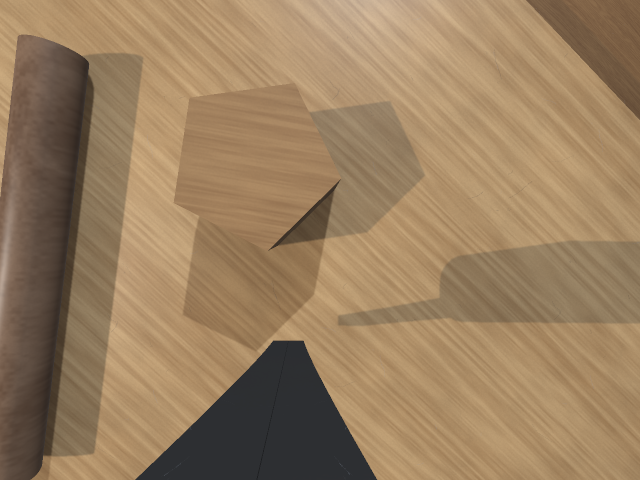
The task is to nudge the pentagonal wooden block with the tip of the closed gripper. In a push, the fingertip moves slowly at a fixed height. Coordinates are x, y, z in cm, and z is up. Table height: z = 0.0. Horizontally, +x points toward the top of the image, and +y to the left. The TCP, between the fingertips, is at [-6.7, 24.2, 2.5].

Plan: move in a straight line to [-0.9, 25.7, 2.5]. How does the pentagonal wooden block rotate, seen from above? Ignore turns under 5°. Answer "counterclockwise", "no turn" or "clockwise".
no turn
